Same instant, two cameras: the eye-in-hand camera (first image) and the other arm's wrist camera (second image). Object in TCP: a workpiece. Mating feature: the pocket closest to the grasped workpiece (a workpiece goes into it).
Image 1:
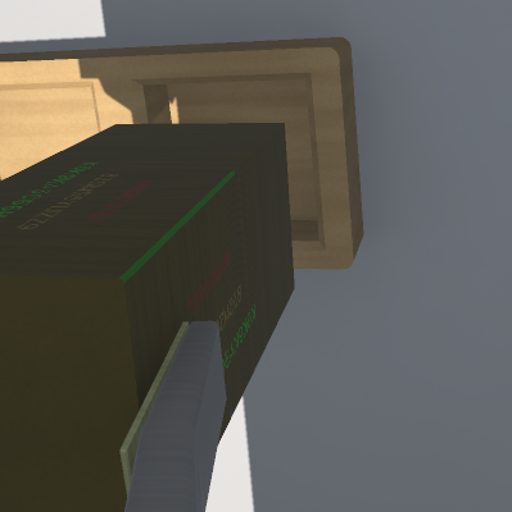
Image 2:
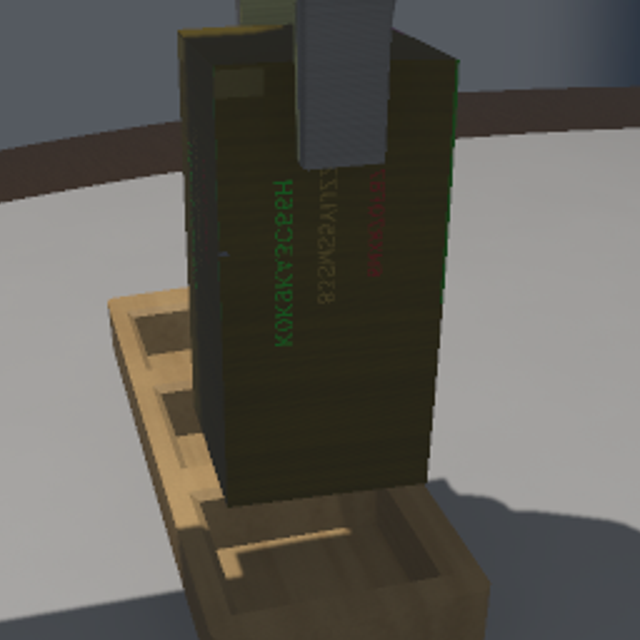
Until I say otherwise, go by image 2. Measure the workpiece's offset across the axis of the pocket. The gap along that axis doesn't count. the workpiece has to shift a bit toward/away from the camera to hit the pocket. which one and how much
away, 3 mm
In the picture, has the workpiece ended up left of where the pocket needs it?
Yes
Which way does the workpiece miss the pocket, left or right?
left
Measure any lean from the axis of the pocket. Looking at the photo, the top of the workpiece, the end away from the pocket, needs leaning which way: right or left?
left
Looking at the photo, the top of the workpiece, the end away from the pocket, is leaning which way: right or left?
right
